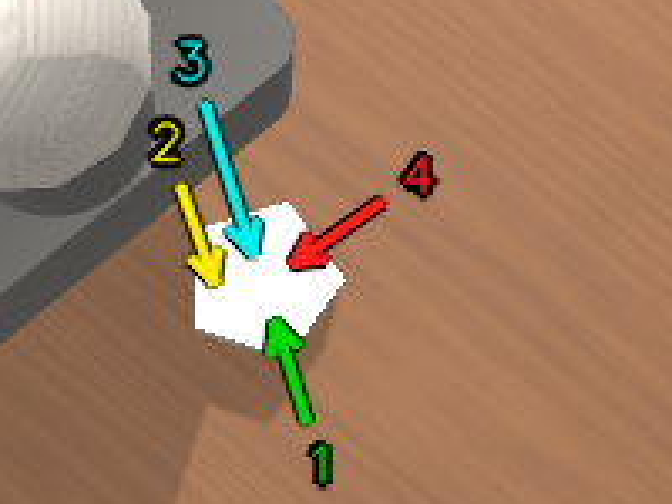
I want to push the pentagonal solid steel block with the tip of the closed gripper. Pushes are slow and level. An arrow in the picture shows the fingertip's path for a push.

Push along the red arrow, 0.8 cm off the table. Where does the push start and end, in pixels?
From [380, 202] to [293, 263]

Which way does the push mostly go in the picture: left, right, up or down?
left

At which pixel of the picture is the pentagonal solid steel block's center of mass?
[262, 283]

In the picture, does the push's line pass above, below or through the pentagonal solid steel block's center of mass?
Through it

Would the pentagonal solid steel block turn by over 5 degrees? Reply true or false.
false
